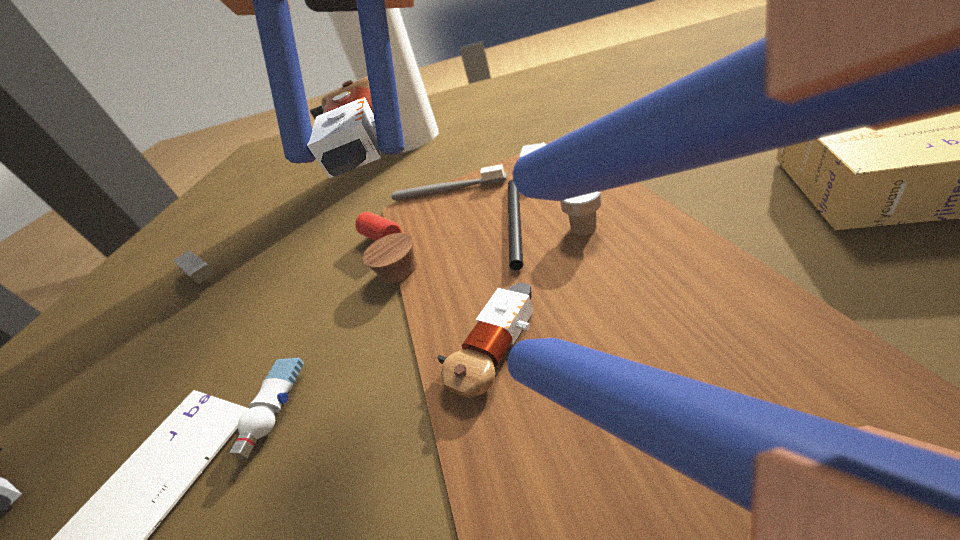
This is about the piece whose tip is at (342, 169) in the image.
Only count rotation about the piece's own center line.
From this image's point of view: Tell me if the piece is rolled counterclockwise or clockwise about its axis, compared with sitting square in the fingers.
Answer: counterclockwise

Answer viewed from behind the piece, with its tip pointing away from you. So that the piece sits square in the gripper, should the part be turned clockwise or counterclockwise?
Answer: counterclockwise
